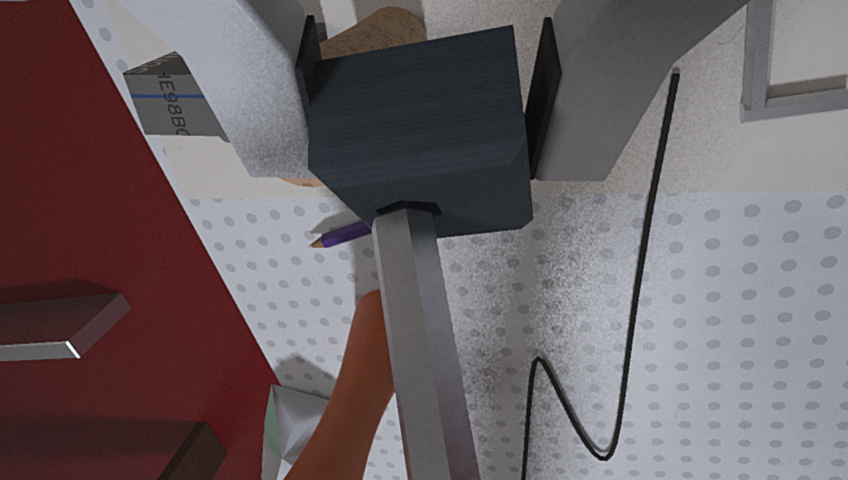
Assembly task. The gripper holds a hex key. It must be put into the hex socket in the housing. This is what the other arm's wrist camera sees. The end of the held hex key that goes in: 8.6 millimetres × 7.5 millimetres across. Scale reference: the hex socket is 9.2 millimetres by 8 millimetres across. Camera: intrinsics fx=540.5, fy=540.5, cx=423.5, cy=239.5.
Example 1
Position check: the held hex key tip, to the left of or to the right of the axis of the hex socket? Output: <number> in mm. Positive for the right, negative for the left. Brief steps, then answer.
Tip at (400, 218), hex socket at (409, 212)
Gap along the axis ≈ 0.6 mm
Pushed straight in, it lands at (400, 213)
Its miss has a component of 9.2 px to the left
Scale that way ≈ 7.63 px/mm
Offset = 9.2 / 7.63 = 1.2 mm
So: -1.2

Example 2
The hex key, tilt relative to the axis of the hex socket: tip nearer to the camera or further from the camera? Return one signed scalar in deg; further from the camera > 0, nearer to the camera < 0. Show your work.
If it were straight, the hex key would be seen about 71° from end-on
It's seen about 69° from end-on
Its tail end leans 71 - 69 = 2° nearer to the camera, so its tip points further from the camera
So: 2

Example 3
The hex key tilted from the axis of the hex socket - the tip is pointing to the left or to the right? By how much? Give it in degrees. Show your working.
Tip at (400, 218)
20 mm back along its center line: (425, 372)
If it were straight, that would be at (407, 374)
The difference has a component of 18.7 px to the right
At about 8.33 px/mm, that's 18.7 / 8.33 = 2.2 mm
Its tail end leans asin(2.2 / 20) = 6° that way, so its tip points to the left
So: left, 6 degrees

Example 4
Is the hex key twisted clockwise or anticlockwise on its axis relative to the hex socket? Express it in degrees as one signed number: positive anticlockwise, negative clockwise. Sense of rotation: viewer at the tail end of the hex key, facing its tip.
-22

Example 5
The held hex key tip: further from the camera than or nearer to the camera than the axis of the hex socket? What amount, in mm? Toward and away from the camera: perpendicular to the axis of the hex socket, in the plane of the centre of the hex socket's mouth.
further, 0.5 mm

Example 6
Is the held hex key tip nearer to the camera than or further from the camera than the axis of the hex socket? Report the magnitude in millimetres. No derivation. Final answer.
further, 0.5 mm

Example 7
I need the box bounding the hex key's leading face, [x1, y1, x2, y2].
[375, 207, 426, 227]

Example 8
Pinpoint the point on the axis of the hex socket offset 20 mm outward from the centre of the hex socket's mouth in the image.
(416, 368)
